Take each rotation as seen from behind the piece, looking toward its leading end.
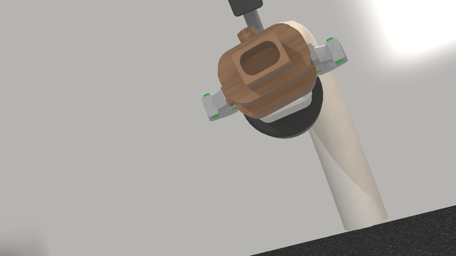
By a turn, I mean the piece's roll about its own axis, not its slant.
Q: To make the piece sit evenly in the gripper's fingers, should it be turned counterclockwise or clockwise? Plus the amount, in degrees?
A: 5 degrees counterclockwise
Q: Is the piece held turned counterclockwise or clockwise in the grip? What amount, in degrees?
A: 5 degrees clockwise
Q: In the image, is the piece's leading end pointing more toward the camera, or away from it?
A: Toward
